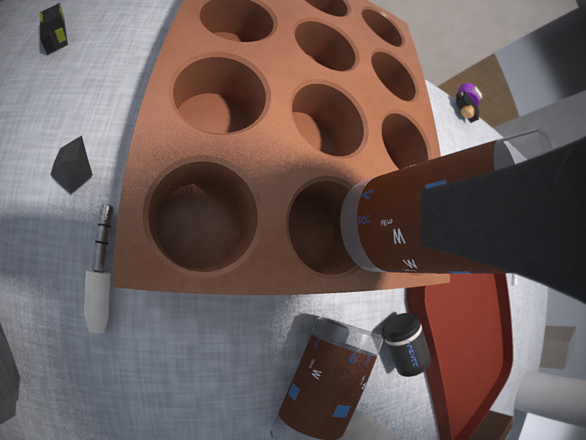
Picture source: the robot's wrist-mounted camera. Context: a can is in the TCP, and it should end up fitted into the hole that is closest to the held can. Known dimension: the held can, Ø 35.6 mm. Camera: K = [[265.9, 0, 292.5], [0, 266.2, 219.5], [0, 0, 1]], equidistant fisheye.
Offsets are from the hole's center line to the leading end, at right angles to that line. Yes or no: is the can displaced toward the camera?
No
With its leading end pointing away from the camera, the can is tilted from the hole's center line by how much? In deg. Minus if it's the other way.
-5
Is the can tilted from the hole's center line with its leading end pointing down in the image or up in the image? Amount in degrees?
up, 3 degrees
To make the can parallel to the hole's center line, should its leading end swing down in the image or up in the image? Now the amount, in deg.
down, 3 degrees
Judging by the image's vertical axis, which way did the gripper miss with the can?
Down
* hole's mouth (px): (334, 226)
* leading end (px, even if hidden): (371, 225)
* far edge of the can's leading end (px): (395, 220)
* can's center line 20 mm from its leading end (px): (412, 220)
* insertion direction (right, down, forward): [-0.40, 0.14, 0.90]
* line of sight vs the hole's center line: 33 degrees
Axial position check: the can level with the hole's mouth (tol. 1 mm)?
no
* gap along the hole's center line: 5.1 mm
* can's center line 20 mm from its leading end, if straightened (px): (408, 218)
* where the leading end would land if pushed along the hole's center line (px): (363, 227)
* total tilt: 6 degrees
